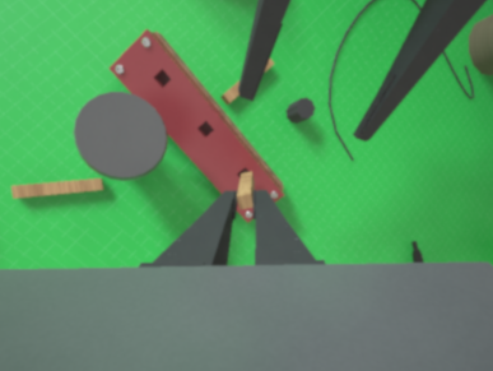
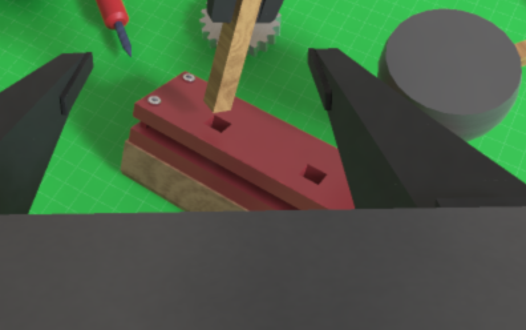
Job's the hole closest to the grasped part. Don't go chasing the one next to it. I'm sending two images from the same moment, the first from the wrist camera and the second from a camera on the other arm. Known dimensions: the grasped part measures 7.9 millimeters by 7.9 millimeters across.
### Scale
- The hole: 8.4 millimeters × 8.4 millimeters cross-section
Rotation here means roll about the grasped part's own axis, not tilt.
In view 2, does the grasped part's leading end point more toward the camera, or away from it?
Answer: Away
